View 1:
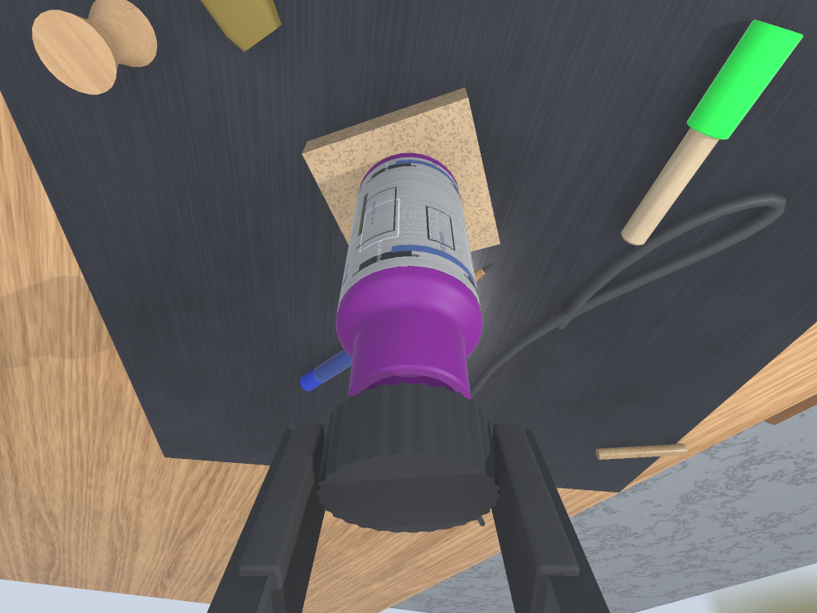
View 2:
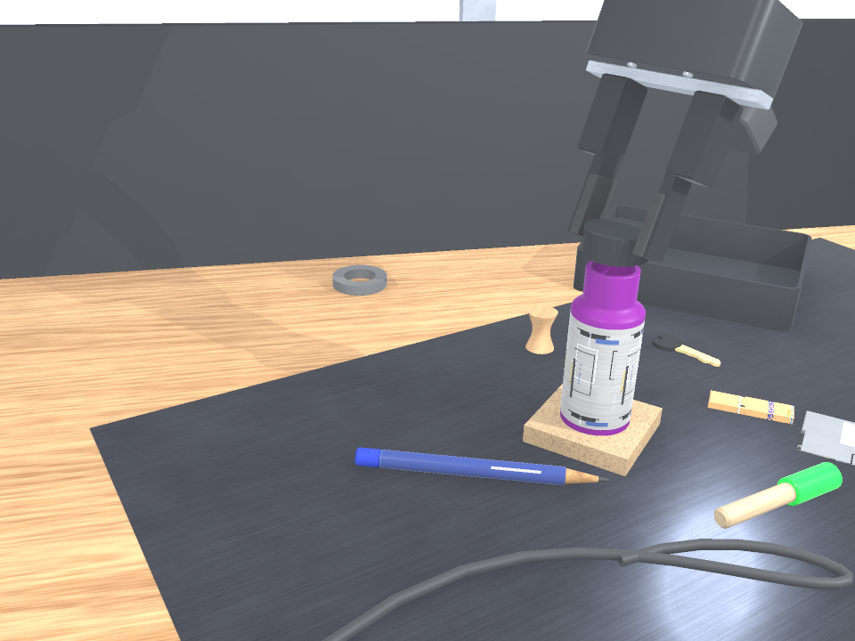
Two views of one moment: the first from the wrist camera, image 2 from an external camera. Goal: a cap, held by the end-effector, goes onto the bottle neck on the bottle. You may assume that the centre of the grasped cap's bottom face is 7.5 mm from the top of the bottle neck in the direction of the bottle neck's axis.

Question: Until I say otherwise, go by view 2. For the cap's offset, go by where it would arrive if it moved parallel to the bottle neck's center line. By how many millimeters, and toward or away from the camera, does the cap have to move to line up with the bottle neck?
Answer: 0.8 mm toward the camera.
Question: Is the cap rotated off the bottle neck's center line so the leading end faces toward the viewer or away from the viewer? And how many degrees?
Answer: 0°
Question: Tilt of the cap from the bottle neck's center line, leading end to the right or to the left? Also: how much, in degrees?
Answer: 0°
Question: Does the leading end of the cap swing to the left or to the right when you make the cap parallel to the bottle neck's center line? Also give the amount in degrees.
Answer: 0°
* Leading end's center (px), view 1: [408, 432]
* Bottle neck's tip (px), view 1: [409, 405]
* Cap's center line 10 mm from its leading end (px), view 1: [408, 474]
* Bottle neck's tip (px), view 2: [613, 267]
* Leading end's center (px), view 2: [615, 254]
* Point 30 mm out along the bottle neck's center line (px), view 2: [619, 215]
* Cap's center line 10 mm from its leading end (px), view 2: [617, 237]
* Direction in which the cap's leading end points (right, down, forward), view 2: [-0.02, 0.90, 0.44]
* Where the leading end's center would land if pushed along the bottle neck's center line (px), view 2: [613, 266]
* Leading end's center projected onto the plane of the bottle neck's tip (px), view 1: [408, 404]
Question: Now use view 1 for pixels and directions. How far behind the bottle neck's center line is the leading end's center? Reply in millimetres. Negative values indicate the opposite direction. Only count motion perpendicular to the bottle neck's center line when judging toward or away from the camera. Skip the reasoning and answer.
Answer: -0.8
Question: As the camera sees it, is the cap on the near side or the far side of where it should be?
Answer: the near side
